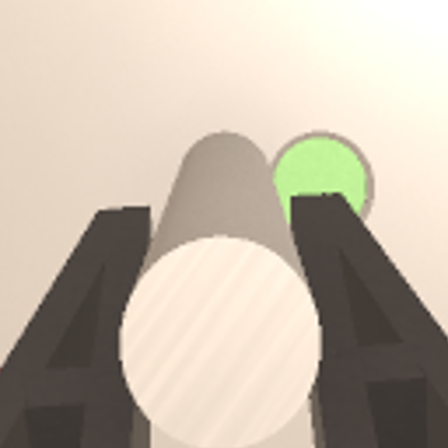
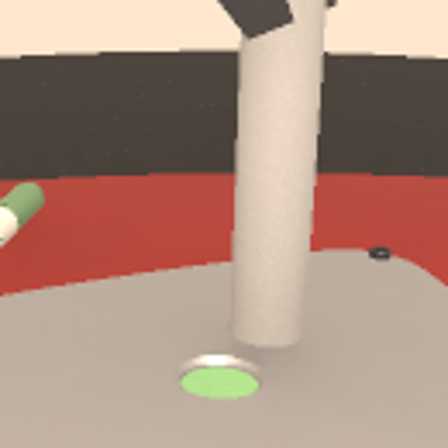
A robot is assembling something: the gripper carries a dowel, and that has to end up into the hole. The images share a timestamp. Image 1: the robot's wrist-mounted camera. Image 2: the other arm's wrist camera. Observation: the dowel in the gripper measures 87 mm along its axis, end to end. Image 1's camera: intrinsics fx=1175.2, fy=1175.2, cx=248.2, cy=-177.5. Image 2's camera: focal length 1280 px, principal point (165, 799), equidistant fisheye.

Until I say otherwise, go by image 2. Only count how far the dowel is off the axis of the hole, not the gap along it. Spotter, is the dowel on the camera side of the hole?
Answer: No

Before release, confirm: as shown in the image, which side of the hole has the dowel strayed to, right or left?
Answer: Right

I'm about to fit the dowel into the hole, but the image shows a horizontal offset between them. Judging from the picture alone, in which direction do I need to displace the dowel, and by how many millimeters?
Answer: Left, 7 mm.

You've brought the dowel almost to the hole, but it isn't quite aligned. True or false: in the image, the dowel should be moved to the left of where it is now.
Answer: True
